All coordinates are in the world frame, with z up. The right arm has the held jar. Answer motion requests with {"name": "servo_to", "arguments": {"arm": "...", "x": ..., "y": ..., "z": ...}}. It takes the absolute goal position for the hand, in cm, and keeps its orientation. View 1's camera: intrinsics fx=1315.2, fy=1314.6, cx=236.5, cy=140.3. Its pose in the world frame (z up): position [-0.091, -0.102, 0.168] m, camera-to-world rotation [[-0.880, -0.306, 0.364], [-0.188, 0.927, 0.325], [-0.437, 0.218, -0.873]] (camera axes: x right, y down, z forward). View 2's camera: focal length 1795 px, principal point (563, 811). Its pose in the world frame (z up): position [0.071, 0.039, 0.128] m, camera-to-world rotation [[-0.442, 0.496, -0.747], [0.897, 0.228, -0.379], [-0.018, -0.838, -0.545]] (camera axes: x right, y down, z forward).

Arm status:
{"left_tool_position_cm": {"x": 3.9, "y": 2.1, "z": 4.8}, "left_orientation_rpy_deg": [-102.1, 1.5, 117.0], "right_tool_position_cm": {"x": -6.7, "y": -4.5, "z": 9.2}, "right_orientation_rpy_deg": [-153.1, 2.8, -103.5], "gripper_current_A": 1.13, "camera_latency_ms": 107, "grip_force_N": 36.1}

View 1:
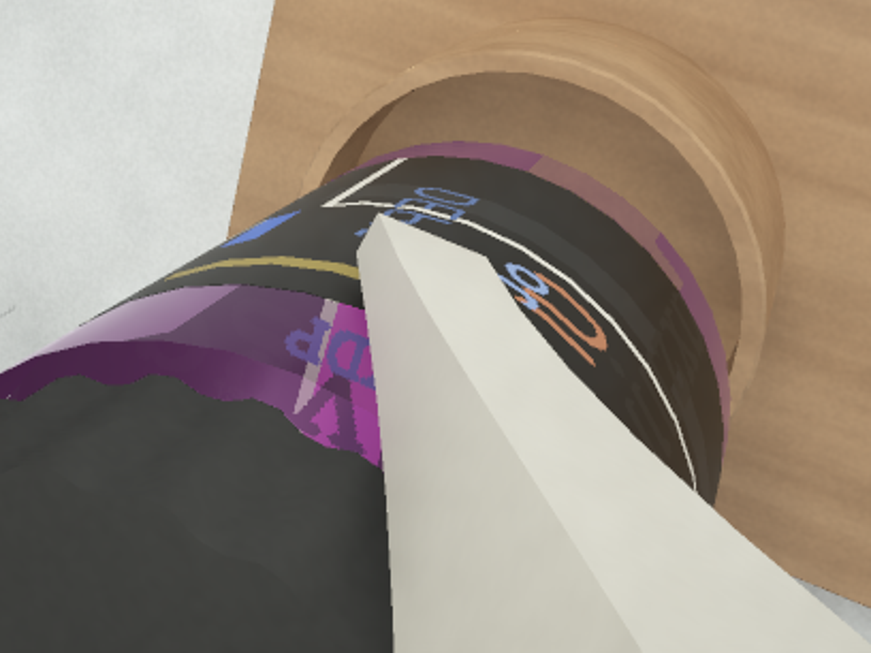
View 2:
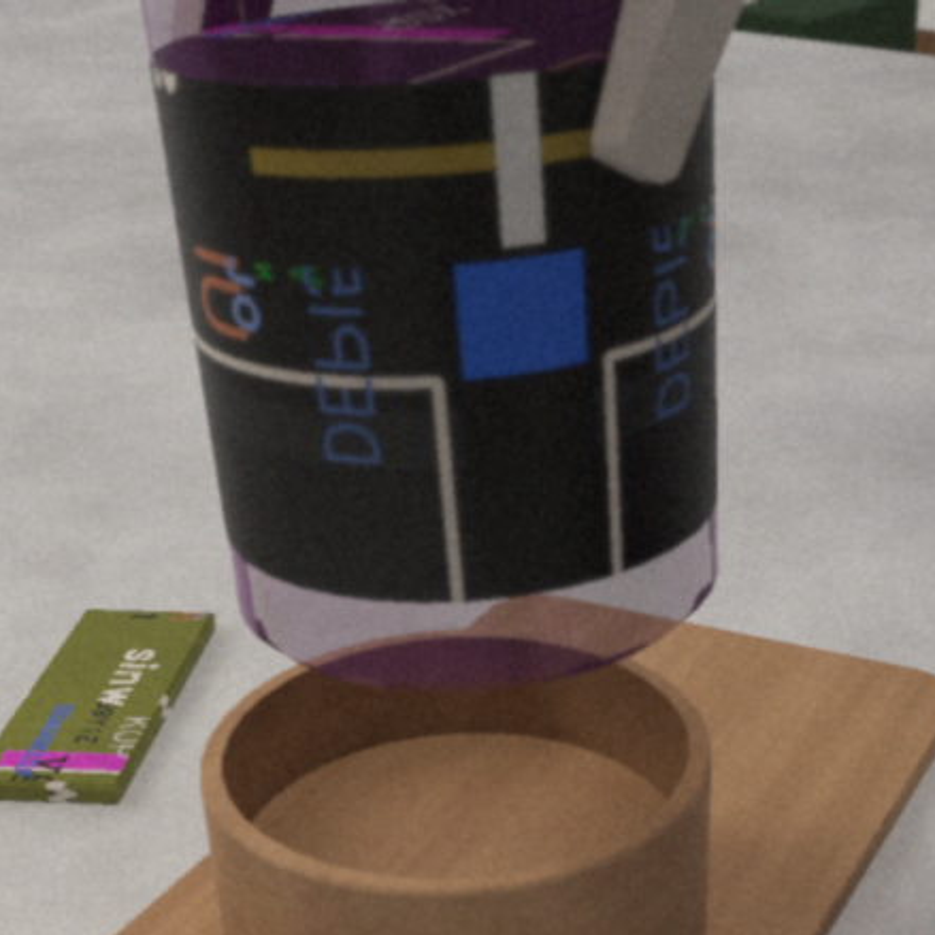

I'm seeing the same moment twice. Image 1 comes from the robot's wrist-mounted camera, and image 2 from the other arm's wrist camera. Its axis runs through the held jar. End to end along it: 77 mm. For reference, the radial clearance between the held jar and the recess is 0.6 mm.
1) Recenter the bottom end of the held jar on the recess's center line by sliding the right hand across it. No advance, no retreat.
{"name": "servo_to", "arguments": {"arm": "right", "x": -6.5, "y": -4.7, "z": 9.2}}

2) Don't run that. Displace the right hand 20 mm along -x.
{"name": "servo_to", "arguments": {"arm": "right", "x": -8.7, "y": -4.5, "z": 9.2}}

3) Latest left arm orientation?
[-102.1, 1.5, 117.0]
